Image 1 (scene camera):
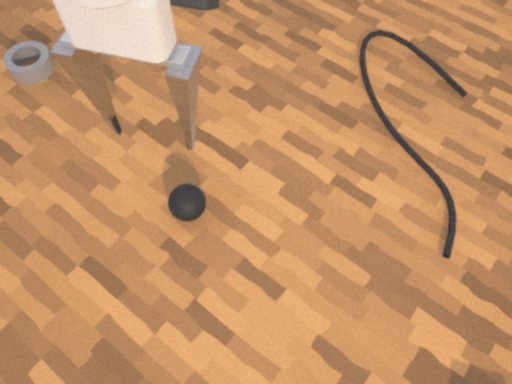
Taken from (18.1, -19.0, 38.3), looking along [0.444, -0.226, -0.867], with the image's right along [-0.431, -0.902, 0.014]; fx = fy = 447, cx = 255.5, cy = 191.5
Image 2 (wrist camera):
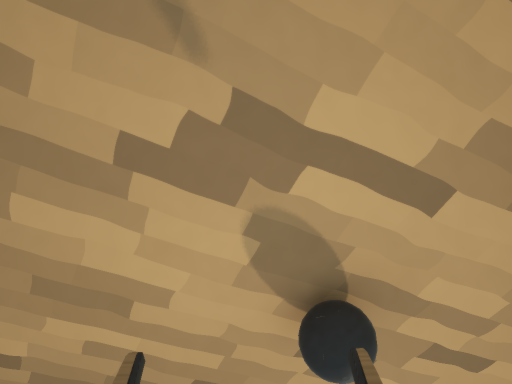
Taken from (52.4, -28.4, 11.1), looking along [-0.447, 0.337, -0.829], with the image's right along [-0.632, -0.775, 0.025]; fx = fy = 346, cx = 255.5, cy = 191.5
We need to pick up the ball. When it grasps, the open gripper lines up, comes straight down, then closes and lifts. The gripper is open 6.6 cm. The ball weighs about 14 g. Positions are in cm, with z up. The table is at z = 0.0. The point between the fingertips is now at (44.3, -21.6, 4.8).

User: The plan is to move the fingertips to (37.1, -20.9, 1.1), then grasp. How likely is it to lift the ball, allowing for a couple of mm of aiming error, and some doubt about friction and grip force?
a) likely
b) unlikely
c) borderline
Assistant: b
